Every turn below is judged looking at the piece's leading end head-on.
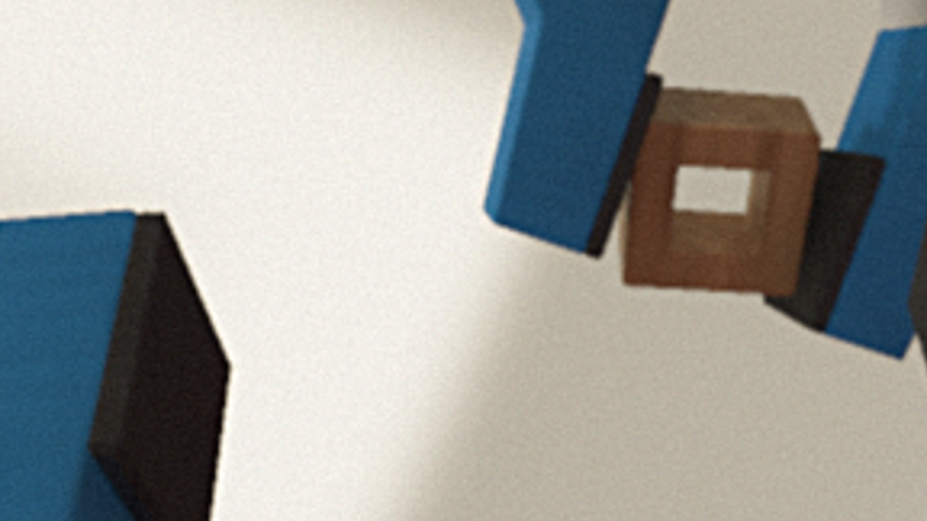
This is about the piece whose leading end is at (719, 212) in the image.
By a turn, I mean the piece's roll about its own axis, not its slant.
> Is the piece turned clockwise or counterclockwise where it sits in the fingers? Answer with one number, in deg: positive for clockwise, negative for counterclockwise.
-17

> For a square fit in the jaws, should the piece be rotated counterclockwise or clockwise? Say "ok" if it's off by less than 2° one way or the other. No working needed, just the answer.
clockwise
